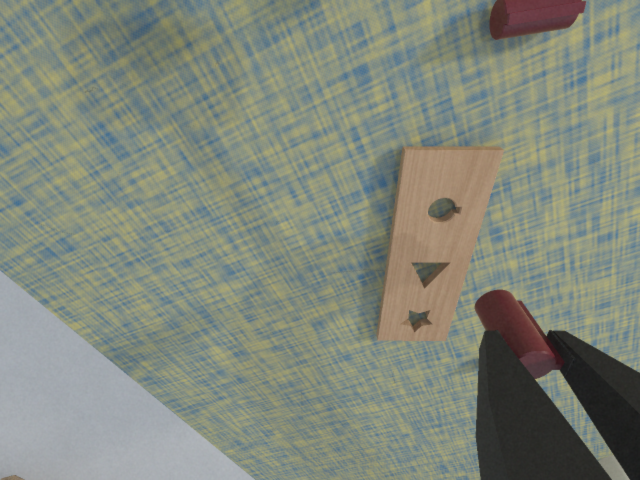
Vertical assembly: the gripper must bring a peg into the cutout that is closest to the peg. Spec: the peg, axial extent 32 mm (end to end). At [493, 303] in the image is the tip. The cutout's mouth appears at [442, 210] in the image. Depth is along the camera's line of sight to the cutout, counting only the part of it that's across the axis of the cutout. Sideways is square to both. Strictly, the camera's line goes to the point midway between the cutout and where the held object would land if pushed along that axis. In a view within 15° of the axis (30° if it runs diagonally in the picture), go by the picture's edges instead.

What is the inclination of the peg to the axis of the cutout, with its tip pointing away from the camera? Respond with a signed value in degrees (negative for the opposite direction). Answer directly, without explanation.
0
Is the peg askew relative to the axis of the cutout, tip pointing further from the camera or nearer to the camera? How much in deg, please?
0°
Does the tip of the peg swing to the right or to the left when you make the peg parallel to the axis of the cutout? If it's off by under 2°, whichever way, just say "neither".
neither
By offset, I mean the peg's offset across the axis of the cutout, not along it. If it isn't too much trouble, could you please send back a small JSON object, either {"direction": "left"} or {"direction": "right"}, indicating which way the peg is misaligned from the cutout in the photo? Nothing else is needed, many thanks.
{"direction": "left"}
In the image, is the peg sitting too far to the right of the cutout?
No
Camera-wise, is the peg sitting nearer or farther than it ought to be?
farther
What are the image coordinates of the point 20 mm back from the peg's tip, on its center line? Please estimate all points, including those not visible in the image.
[515, 340]
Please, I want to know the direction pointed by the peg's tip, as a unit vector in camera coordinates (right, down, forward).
[0.00, -0.55, 0.83]
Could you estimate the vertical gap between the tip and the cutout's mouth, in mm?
76
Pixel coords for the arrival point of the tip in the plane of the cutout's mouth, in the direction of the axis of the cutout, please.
[440, 216]
